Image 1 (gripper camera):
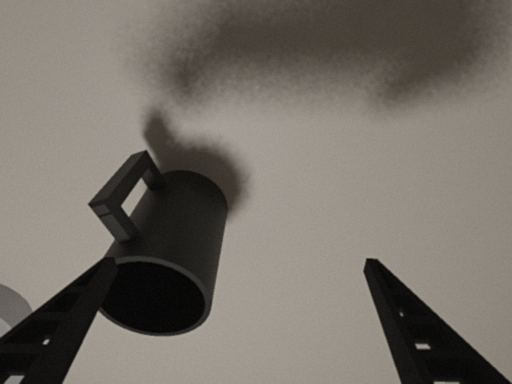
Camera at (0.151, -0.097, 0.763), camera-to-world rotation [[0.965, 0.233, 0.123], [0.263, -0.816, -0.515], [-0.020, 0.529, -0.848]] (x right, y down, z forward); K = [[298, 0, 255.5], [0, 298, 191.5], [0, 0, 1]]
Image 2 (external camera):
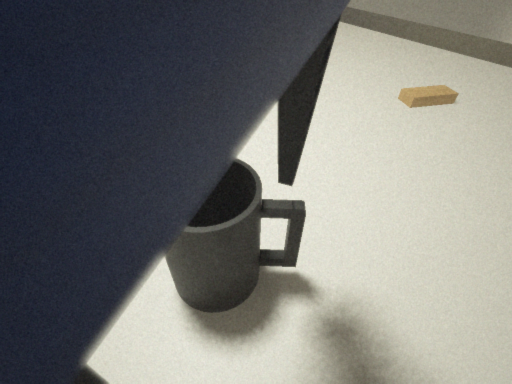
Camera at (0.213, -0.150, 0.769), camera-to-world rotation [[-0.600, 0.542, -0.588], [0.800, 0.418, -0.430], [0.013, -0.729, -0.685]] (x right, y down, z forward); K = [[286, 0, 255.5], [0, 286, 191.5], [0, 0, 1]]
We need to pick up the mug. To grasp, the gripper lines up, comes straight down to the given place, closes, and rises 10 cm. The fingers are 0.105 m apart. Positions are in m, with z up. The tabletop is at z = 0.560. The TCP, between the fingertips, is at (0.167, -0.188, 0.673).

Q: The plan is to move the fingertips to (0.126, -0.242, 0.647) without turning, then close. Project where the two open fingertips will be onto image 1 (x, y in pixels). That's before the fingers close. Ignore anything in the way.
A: (61, 280) and (243, 281)

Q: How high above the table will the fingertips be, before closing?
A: 0.087 m

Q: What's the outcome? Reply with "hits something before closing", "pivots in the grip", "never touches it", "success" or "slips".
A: success

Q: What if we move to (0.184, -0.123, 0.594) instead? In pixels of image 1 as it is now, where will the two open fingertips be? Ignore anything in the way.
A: (210, 81) and (405, 79)

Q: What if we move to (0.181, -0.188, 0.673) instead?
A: (149, 270) and (394, 271)
